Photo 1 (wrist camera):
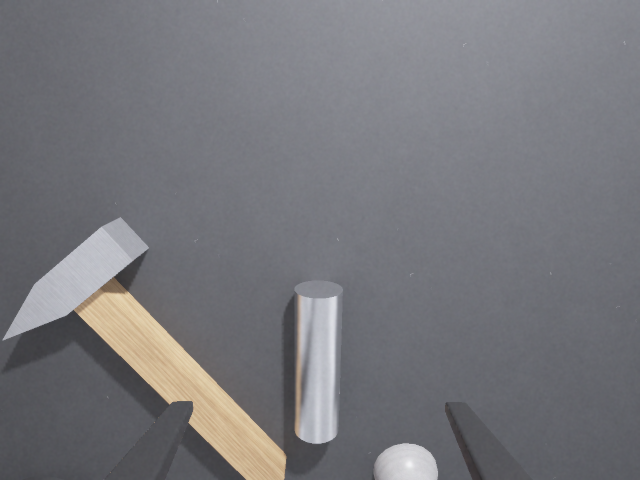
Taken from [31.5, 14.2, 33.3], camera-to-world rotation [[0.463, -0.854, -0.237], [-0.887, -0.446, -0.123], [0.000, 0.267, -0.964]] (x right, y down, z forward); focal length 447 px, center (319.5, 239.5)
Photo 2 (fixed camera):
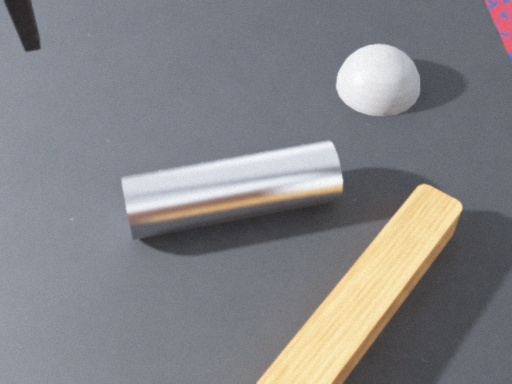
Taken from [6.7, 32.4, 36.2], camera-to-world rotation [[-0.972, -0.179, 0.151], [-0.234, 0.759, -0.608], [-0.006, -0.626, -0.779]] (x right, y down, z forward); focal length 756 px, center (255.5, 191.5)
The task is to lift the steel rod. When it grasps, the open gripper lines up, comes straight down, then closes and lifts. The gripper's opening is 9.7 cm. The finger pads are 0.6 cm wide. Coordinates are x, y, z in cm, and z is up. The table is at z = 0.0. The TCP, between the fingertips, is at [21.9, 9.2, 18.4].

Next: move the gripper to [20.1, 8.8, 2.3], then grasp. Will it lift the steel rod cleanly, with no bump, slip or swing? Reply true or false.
false

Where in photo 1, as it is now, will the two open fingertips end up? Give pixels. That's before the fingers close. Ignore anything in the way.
[247, 291] and [378, 291]

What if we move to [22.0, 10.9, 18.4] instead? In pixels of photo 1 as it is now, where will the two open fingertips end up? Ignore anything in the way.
[155, 385] and [409, 386]

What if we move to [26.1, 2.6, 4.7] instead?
[363, 270] and [506, 271]

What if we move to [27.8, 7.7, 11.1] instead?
[305, 242] and [493, 242]

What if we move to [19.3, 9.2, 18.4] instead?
[169, 457] and [412, 458]
